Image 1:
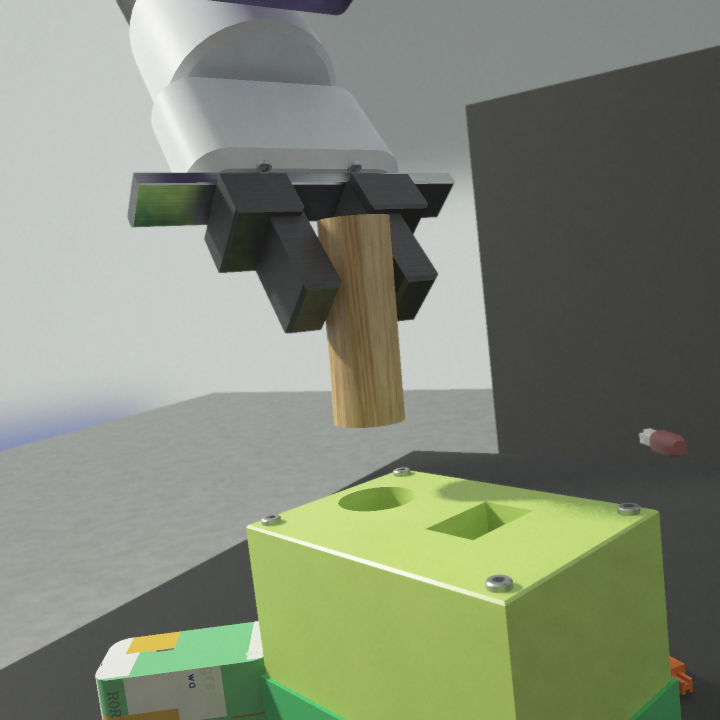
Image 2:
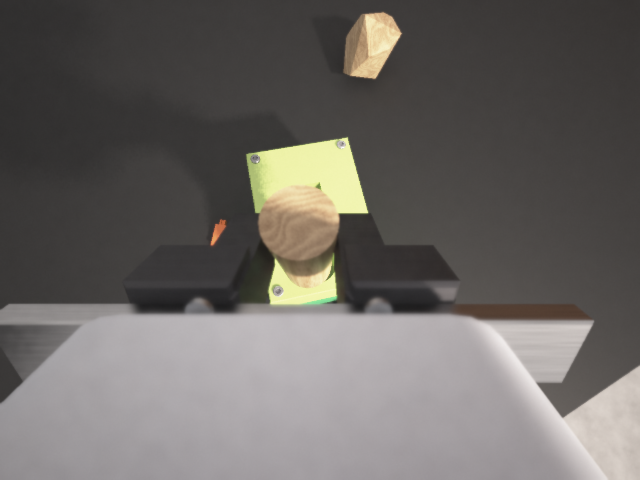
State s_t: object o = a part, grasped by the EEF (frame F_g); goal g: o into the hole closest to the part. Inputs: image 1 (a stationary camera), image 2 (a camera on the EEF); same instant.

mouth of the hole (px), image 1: (377,498)
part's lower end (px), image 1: (369,421)
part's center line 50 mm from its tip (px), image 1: (356,262)
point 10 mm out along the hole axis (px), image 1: (373,467)
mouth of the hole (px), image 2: (315,262)
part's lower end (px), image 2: (307,265)
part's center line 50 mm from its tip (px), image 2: (301,235)
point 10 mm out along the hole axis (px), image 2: (315,258)
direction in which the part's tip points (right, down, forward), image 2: [0.00, 0.28, 0.96]
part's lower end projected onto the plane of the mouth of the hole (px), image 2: (307,273)
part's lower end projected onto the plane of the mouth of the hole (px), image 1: (377,491)

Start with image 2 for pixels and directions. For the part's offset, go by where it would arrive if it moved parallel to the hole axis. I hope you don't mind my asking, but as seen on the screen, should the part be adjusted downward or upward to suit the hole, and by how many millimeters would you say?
Upward, 6 mm

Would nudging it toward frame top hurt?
No

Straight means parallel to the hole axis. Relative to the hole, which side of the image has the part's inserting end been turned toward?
Right

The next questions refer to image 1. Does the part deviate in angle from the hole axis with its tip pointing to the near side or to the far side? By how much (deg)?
near side, 1 degree

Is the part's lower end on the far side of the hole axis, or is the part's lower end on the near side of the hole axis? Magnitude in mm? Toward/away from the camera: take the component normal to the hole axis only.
far side, 8 mm

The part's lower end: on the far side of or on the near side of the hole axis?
far side
